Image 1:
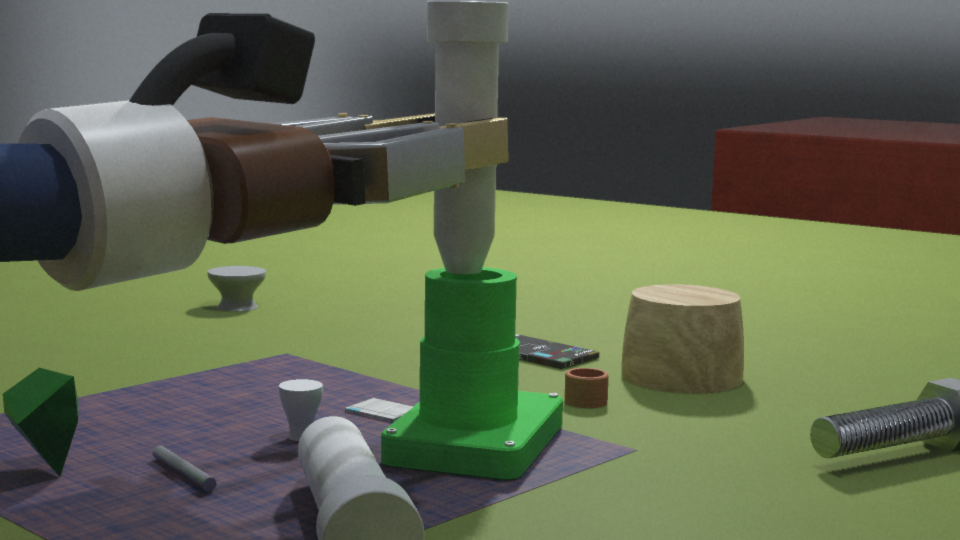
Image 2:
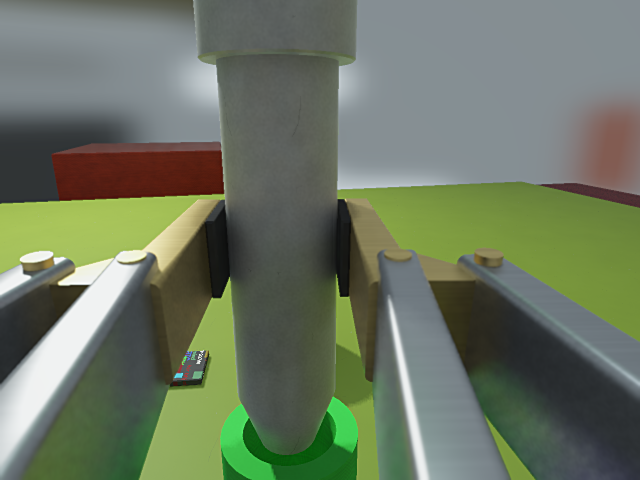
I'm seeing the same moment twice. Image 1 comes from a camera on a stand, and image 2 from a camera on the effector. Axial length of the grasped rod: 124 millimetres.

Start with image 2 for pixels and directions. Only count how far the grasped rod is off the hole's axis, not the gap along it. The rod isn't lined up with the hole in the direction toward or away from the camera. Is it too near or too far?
Too near
